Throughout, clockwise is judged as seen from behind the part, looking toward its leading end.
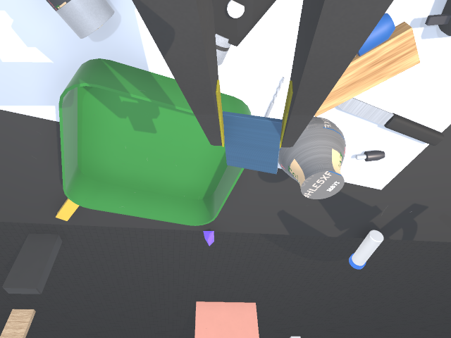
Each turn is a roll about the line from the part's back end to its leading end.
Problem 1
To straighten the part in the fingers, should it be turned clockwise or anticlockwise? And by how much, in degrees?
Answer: Anticlockwise, 12.6°
